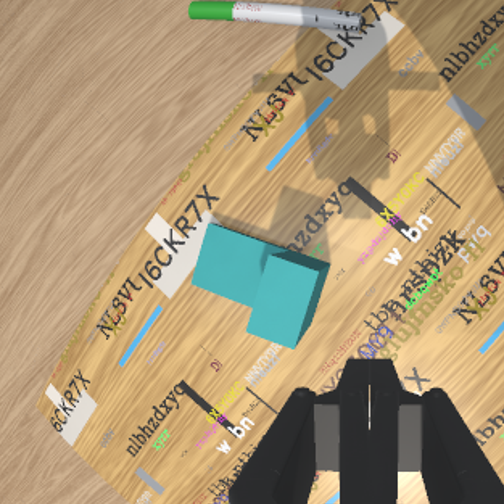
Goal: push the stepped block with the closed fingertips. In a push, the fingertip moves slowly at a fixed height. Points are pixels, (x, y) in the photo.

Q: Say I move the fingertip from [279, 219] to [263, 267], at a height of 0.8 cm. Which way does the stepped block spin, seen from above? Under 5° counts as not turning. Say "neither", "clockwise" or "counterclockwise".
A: counterclockwise

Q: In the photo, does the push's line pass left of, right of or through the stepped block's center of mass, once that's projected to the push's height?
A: Left of it

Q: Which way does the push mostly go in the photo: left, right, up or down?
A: down
